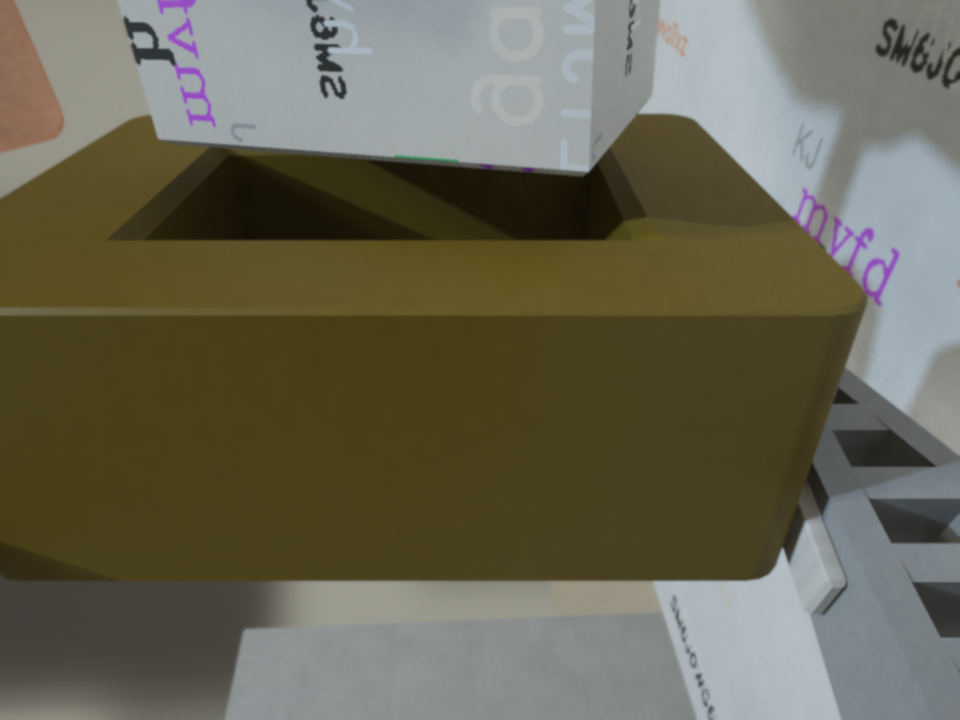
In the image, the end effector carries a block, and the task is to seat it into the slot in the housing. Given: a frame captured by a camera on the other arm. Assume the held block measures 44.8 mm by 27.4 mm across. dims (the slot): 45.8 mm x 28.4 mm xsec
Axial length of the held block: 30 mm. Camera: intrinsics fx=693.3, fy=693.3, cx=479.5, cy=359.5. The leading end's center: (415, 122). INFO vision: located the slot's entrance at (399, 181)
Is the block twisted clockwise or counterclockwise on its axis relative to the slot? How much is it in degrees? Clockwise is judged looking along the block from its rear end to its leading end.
clockwise, 22 degrees

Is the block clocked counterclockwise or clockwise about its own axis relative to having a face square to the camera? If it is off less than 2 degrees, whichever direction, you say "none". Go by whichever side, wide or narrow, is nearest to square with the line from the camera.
clockwise

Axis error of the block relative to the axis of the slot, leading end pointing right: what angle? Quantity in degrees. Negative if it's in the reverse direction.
3

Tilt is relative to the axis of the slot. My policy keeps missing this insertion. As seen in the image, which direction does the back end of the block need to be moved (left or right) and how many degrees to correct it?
Right, 3 degrees

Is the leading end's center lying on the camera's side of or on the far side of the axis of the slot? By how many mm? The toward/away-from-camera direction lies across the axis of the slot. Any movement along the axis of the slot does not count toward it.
far side, 3.0 mm

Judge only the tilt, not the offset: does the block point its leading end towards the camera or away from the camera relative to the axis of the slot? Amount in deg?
towards, 1 degree
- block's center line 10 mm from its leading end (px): (405, 18)
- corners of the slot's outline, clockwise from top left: (129, 233), (226, 143), (595, 143), (639, 233)
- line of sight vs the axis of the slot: 71 degrees
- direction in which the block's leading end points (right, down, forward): [0.05, 0.84, 0.54]
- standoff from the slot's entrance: 5.3 mm
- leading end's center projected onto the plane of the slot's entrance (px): (418, 171)
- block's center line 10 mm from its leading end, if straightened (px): (410, 18)
